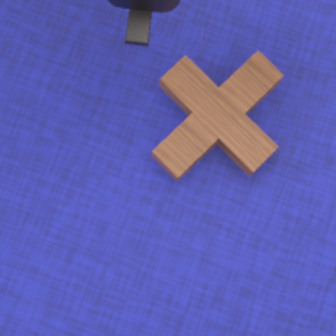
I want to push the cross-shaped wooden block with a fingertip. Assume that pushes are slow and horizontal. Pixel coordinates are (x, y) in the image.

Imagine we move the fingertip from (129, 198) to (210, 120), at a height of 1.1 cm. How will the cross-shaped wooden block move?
It slides along with almost no turn.
